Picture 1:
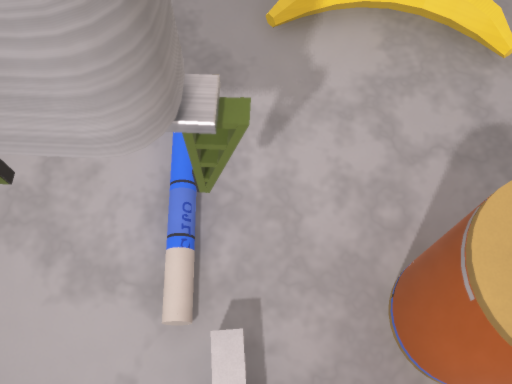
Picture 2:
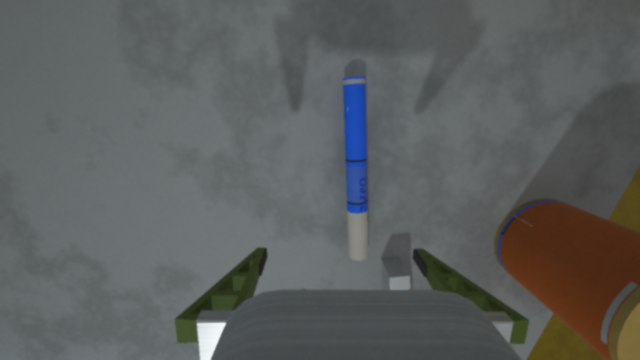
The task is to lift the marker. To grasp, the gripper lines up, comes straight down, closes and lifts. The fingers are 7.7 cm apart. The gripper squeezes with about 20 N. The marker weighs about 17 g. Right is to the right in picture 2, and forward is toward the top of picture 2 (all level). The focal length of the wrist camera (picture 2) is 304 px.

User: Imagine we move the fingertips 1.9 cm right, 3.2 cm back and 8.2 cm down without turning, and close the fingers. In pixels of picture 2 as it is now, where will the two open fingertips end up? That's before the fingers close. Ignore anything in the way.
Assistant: [308, 240] and [402, 241]

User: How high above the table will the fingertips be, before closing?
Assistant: 0.8 cm

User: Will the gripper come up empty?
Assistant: No
